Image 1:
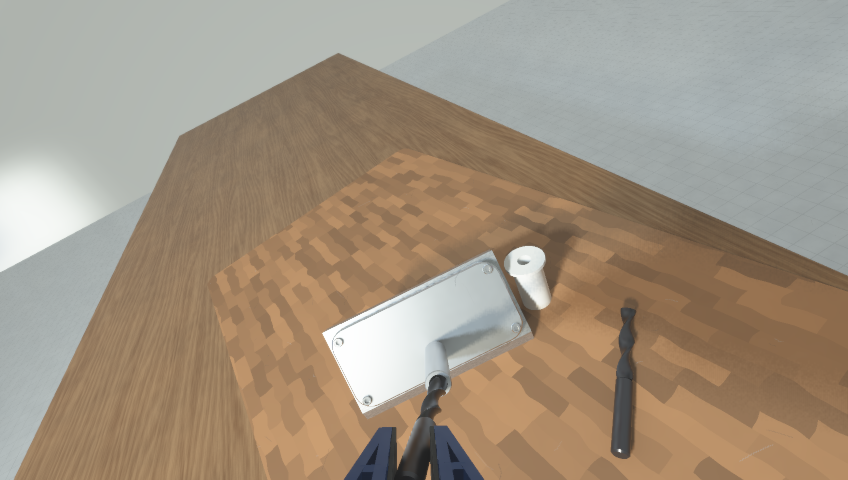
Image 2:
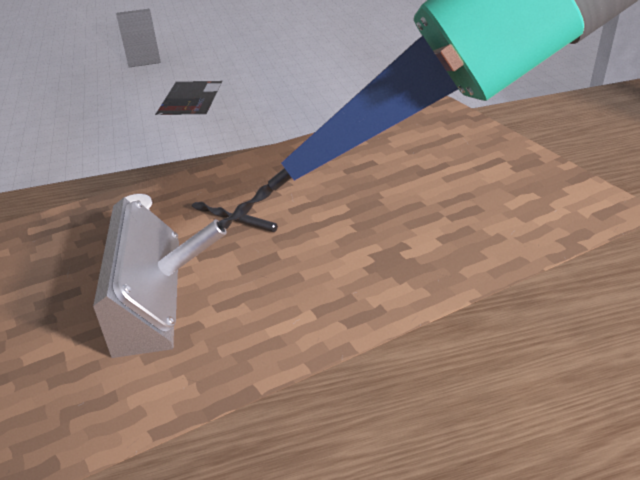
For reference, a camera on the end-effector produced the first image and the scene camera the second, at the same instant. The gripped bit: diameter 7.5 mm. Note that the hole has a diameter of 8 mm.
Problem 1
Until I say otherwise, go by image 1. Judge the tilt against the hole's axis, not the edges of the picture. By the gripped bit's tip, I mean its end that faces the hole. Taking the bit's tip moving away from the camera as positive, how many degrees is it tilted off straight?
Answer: 3°

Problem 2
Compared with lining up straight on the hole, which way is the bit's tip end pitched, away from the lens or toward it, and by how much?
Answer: Away from the lens, 3°

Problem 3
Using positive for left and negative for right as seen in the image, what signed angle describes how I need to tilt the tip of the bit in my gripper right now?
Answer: 7°

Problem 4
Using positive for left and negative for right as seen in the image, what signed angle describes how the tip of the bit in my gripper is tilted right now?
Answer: -7°
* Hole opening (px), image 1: [438, 384]
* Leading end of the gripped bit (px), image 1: [438, 385]
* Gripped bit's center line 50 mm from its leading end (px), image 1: [422, 439]
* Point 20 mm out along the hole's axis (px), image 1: [440, 403]
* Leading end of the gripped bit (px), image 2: [223, 225]
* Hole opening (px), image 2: [220, 226]
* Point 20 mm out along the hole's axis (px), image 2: [245, 208]
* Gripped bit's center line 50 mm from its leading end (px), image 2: [281, 178]
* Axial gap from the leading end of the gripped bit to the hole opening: 2.0 mm
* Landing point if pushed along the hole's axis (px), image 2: [220, 226]
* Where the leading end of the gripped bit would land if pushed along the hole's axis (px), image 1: [438, 383]
